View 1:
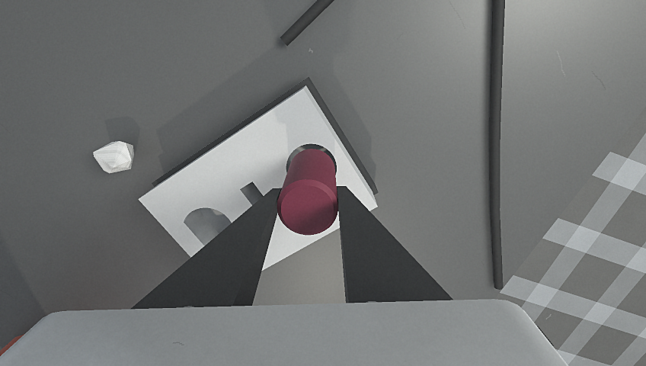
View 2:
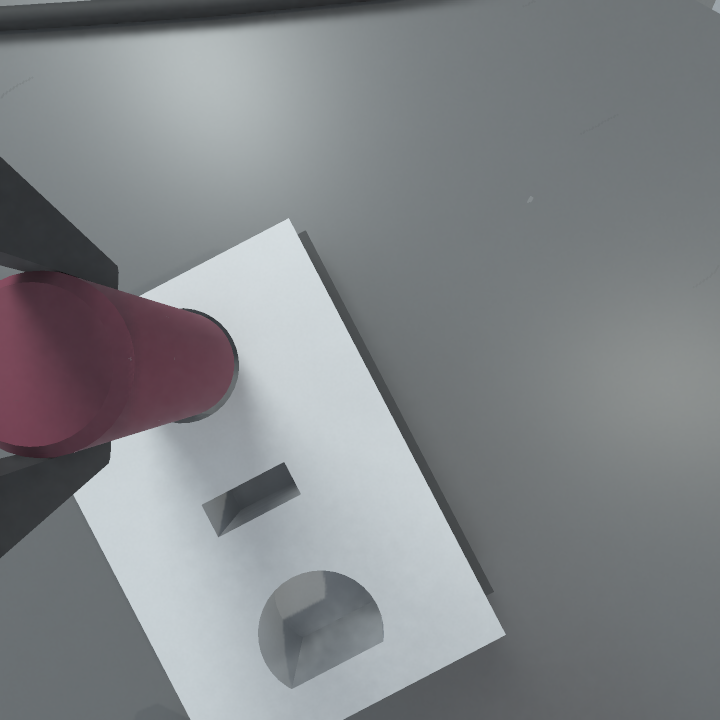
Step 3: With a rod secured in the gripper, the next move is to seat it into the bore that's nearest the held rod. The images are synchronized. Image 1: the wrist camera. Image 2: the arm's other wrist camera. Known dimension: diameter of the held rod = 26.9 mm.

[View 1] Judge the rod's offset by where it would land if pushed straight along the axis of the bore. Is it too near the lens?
No
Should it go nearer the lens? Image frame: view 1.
Yes
